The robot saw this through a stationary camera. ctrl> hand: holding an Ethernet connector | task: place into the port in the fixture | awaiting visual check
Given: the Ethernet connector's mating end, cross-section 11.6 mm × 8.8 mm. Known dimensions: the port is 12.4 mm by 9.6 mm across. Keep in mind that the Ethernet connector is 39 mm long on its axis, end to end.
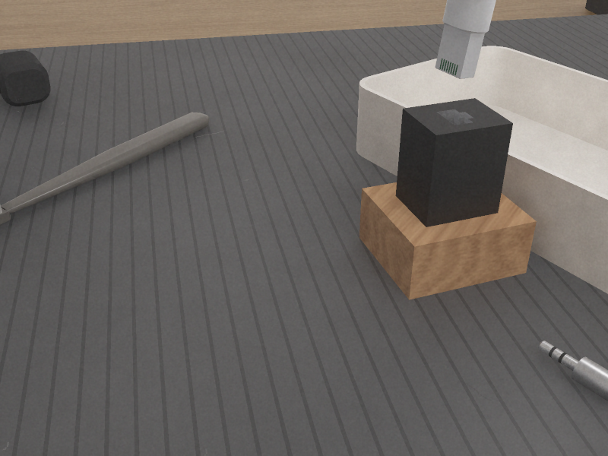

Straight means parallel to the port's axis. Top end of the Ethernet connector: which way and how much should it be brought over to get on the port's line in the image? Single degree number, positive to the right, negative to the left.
-6.3°
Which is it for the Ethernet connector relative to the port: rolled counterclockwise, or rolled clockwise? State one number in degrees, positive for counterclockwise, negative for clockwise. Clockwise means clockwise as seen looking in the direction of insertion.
14.9
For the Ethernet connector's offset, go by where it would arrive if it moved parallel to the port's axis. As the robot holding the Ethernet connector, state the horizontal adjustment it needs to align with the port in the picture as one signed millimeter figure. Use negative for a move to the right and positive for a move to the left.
-1.9 mm
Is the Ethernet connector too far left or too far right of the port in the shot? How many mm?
Left, 1.9 mm
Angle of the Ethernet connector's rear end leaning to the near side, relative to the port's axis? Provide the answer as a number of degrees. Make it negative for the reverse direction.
-4.3
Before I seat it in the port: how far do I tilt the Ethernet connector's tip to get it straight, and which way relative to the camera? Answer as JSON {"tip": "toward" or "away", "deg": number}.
{"tip": "away", "deg": 4.3}
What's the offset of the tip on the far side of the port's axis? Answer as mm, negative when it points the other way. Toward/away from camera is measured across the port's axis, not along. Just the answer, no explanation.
-3.6
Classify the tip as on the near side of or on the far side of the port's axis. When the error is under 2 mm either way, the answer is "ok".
near side
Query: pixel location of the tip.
x=454, y=72
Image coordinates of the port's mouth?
x=454, y=117
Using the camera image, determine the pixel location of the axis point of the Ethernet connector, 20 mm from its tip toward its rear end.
x=468, y=11
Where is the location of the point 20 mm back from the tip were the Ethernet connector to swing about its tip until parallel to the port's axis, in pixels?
x=461, y=11
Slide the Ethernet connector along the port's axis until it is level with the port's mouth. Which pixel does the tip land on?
x=448, y=120
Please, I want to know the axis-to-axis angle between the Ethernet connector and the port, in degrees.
7.6°
